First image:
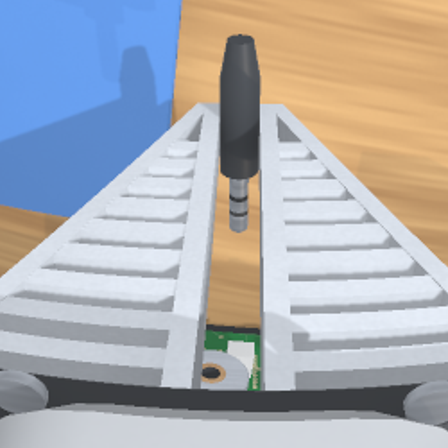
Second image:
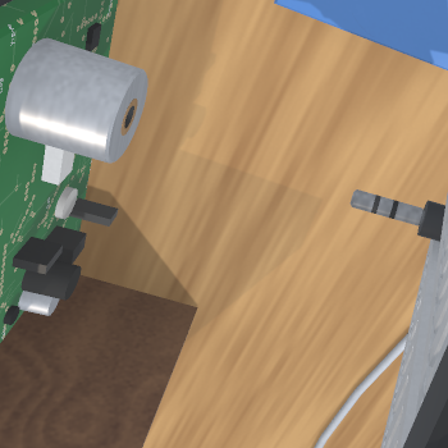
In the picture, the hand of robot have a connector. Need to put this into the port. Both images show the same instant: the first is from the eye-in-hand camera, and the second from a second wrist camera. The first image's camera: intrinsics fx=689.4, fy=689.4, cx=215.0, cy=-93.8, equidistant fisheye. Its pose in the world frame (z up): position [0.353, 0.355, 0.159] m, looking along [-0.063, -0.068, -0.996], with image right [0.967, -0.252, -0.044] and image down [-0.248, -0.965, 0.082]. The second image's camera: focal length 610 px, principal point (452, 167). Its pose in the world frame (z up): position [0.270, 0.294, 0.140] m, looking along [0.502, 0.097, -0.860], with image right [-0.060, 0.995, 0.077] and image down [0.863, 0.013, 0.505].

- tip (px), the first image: (238, 228)
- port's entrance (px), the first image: (210, 373)
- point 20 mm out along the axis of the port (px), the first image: (219, 306)
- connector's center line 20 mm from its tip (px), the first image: (239, 141)
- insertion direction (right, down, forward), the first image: [-0.09, 0.99, 0.09]
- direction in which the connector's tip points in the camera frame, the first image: [0.00, 0.98, 0.19]
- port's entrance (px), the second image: (129, 116)
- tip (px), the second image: (351, 197)
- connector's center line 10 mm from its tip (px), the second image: (402, 212)
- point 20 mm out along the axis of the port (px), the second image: (246, 153)
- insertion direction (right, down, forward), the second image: [-0.92, -0.30, -0.26]
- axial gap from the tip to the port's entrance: 41 mm
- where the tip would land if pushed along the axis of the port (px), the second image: (125, 128)
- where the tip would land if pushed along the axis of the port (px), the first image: (218, 376)
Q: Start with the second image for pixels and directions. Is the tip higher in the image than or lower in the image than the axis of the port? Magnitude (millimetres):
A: lower, 2 mm
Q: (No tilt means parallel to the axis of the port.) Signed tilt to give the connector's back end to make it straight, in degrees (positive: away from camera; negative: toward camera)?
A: +8°
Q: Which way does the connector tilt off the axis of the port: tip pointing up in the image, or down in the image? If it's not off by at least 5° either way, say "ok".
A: ok
